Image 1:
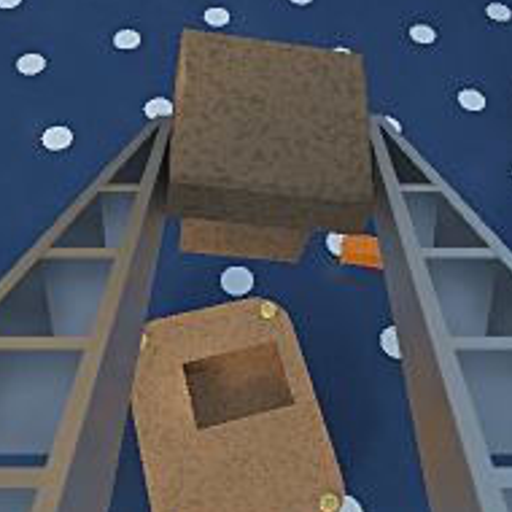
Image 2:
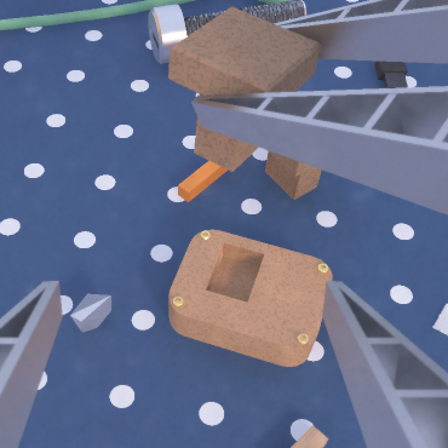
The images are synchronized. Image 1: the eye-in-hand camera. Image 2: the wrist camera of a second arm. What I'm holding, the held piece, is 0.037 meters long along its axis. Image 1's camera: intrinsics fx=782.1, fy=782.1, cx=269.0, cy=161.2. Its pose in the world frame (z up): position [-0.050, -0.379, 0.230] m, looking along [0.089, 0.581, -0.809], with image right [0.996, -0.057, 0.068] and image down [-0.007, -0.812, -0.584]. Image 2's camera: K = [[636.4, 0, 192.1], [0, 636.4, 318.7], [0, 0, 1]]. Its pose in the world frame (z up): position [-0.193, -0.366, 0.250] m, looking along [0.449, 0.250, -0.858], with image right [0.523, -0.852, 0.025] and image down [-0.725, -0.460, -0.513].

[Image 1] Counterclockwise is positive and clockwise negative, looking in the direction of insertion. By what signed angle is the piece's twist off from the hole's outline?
-16°
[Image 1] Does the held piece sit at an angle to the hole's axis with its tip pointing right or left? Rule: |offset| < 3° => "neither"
Left
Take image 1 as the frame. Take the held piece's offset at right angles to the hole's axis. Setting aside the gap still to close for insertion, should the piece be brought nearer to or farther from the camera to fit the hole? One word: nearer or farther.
nearer
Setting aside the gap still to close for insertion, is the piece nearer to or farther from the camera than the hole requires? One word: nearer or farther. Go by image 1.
farther
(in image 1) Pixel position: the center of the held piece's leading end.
(239, 223)
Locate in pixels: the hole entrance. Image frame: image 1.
(237, 383)
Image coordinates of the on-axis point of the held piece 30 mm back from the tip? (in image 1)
(267, 135)
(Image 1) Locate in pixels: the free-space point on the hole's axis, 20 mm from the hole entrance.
(240, 356)
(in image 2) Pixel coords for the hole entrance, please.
(235, 271)
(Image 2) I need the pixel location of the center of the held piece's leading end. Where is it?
(231, 145)
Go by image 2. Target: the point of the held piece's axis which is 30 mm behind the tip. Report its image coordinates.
(244, 66)
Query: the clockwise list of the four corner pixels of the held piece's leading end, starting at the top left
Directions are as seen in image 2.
(193, 152), (231, 120), (268, 138), (232, 172)
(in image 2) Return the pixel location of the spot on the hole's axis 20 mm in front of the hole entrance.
(239, 244)
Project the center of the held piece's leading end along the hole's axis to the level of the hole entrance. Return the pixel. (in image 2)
(219, 267)
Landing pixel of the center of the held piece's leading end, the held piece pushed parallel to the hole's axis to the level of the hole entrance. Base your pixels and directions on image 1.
(230, 358)
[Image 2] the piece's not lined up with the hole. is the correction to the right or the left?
to the right
